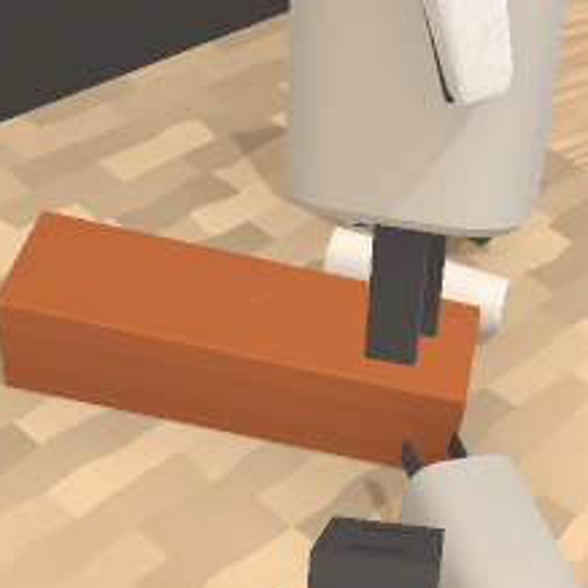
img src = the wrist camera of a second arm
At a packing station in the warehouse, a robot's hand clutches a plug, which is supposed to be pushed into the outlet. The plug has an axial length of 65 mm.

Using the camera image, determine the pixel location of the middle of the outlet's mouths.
[382, 539]
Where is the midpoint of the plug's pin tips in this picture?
[402, 346]
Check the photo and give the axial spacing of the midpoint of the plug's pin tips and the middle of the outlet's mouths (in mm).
24
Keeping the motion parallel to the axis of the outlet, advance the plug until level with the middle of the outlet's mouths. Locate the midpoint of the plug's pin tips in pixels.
[383, 531]
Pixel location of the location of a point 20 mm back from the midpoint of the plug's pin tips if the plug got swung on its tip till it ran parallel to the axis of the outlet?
[418, 178]
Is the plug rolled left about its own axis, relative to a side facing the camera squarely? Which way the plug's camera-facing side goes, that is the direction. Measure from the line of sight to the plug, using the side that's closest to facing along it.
Yes
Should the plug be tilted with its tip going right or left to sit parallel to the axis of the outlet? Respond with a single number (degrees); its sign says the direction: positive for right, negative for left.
0
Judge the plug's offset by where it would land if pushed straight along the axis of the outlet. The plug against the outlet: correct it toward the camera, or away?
toward the camera
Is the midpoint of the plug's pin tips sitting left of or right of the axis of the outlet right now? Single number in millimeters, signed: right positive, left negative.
0
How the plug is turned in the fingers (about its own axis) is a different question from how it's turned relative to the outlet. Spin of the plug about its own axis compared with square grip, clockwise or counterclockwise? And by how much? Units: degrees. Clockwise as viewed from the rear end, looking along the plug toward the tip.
29° clockwise
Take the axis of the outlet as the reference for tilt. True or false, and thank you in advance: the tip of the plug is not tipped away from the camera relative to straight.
False
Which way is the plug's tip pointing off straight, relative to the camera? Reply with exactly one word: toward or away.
away
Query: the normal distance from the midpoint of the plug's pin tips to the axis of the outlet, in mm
5
